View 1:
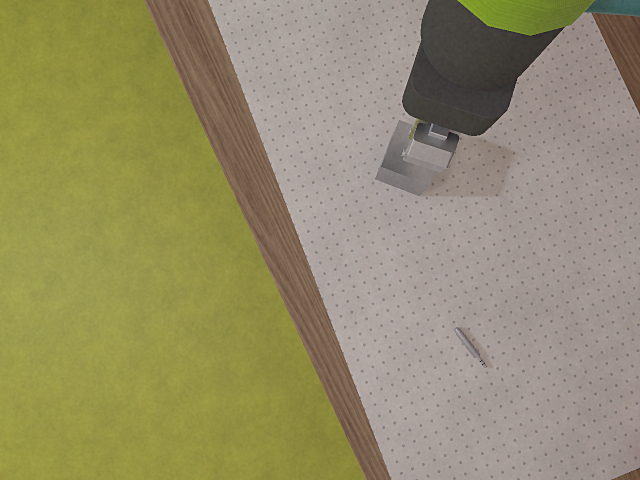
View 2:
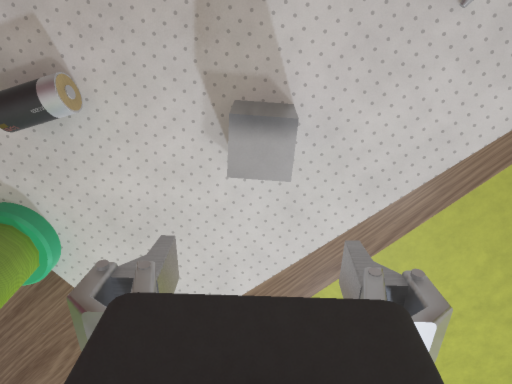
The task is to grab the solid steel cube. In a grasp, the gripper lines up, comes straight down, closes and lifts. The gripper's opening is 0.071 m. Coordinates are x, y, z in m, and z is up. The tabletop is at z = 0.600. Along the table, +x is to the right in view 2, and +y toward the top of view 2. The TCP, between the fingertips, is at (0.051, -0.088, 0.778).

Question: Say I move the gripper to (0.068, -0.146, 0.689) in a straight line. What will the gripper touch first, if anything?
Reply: Nothing
